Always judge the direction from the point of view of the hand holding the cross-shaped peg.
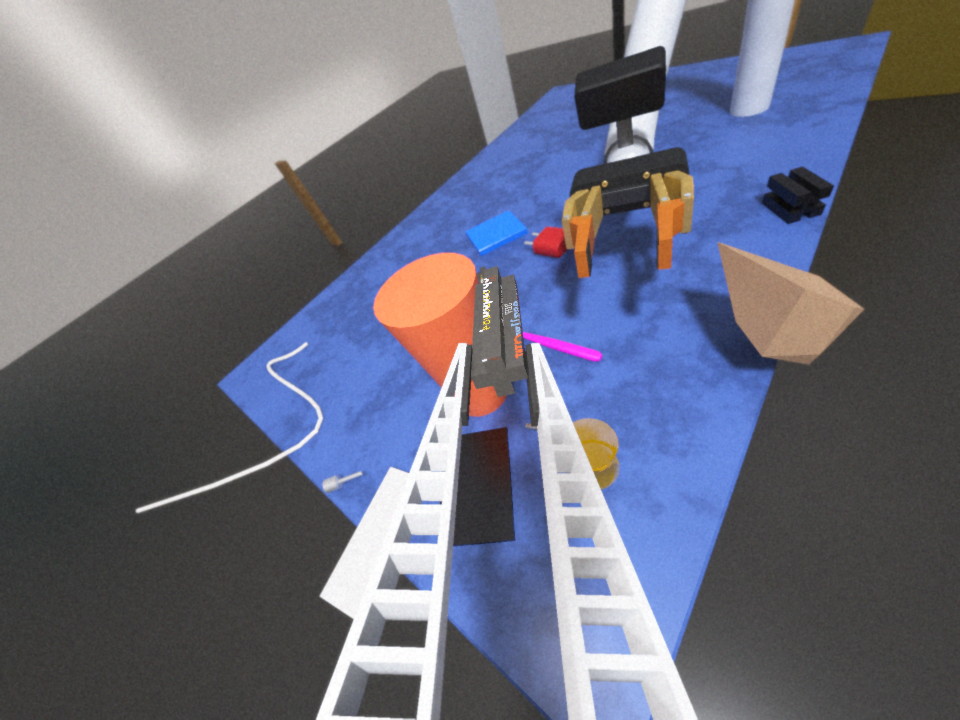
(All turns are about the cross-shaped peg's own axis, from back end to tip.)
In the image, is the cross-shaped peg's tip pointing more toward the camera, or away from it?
Away
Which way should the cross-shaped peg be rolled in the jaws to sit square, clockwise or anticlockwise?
Clockwise
